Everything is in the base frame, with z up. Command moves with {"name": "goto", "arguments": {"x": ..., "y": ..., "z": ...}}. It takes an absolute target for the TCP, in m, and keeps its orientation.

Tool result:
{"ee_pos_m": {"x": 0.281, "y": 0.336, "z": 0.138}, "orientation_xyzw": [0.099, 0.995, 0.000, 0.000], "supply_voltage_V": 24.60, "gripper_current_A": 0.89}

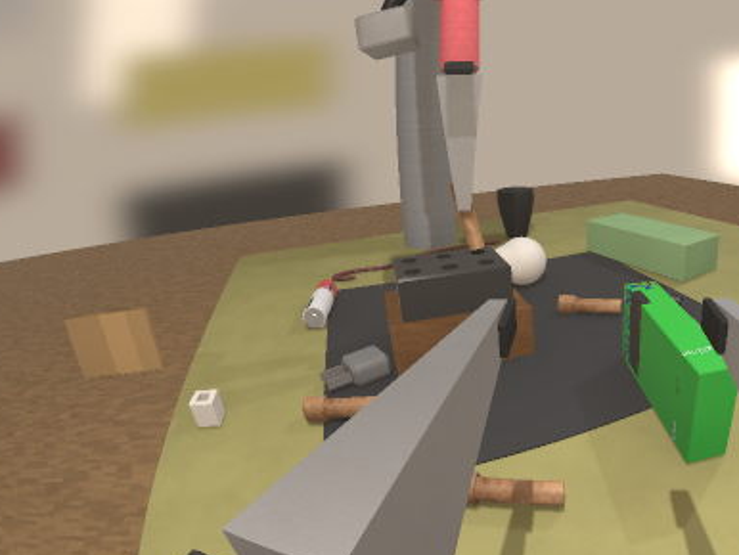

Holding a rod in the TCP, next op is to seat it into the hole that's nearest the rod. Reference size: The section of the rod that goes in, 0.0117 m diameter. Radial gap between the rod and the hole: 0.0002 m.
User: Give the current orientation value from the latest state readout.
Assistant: [0.099, 0.995, 0.000, 0.000]
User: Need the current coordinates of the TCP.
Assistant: {"x": 0.281, "y": 0.336, "z": 0.138}
